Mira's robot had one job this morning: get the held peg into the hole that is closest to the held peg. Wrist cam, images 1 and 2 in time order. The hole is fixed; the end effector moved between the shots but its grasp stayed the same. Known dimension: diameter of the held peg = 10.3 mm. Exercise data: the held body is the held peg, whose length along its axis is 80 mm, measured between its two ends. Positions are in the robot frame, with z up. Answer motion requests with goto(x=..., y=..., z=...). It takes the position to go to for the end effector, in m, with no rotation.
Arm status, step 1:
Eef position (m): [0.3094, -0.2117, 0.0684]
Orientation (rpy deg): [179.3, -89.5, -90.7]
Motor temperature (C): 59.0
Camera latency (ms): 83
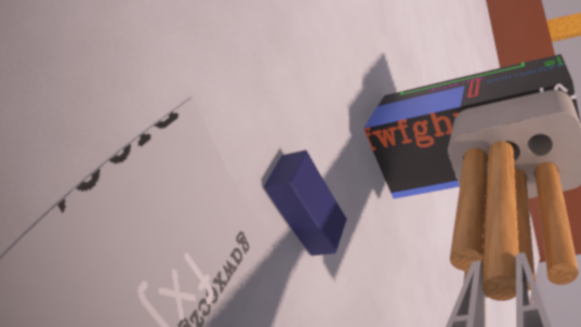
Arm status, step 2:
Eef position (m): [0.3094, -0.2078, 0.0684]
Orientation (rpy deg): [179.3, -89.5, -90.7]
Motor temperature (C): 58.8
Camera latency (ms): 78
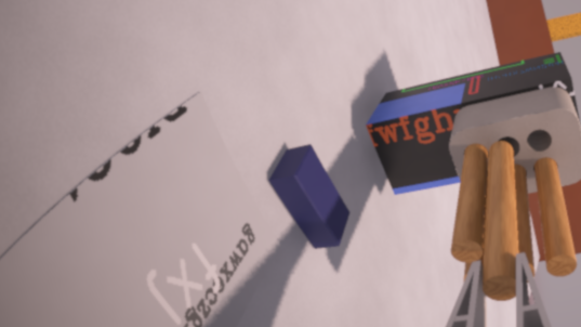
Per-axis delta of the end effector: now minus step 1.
[0.0000, 0.0039, 0.0000]
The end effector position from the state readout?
[0.3094, -0.2078, 0.0684]
